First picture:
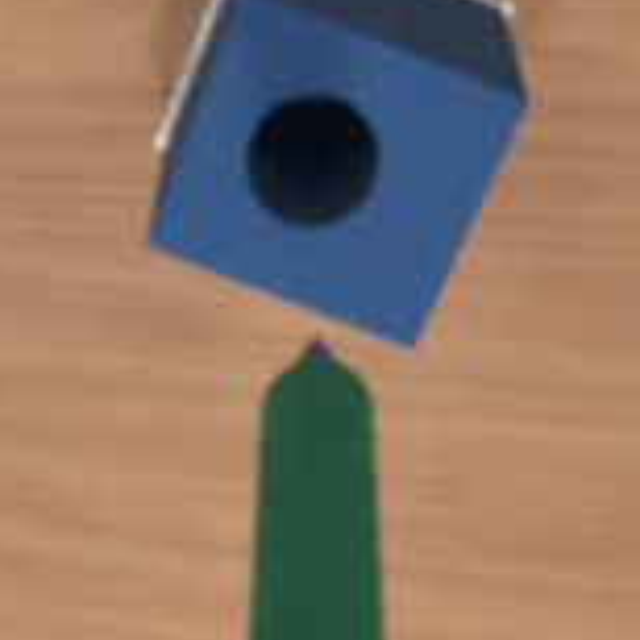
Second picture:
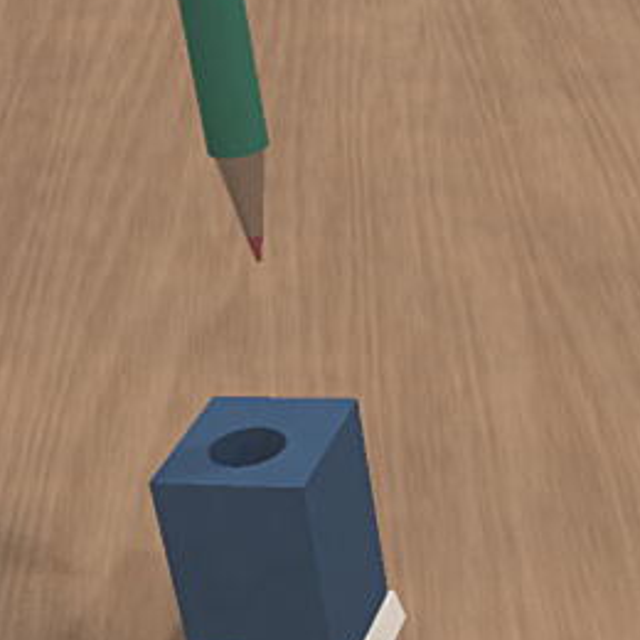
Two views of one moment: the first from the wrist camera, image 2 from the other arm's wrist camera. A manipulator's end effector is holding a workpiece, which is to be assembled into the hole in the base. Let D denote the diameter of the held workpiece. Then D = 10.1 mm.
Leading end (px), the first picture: (317, 339)
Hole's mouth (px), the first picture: (312, 161)
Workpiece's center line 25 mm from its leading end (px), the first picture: (317, 434)
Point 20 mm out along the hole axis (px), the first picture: (311, 216)
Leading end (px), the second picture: (259, 261)
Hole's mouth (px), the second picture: (247, 446)
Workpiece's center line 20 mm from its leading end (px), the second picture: (237, 144)
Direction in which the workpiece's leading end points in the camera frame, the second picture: [0.15, 0.82, 0.55]
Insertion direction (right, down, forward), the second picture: [0.15, 0.82, 0.55]
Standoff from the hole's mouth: 33.4 mm
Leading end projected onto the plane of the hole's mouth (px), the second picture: (291, 437)
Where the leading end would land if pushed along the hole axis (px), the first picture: (317, 235)
